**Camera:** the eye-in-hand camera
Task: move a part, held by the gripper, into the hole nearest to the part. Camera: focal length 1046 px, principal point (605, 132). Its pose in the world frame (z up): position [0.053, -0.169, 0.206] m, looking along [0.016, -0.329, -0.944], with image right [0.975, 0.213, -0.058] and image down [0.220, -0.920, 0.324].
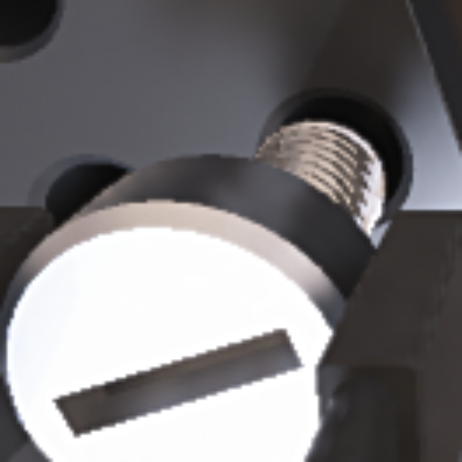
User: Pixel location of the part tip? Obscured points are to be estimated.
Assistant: (322, 180)

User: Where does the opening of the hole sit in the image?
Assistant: (335, 163)

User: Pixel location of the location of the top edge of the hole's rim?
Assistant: (329, 99)

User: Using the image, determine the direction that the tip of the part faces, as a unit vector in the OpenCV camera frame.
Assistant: [0.01, -0.33, 0.95]

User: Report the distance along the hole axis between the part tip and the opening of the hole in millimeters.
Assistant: 7 mm

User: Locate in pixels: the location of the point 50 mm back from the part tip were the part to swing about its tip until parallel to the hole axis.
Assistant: (174, 353)

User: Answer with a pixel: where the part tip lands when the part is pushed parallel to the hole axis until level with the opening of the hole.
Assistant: (336, 164)

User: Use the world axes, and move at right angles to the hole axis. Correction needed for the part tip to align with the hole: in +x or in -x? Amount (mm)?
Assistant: 0 mm

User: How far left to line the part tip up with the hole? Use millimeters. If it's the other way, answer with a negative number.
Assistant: 0

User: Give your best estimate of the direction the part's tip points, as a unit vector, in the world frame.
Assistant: [-0.05, -0.01, -1.00]

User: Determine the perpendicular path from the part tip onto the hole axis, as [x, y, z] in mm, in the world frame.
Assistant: [-0.1, 0.2, 0.0]

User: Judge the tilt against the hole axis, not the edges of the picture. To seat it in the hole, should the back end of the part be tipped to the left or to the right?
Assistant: left

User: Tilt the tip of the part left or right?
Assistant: Right

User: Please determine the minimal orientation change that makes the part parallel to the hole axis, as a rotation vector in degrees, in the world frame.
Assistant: [1, -3, 0]

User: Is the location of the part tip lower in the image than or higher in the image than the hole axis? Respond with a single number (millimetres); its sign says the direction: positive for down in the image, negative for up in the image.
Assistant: 0
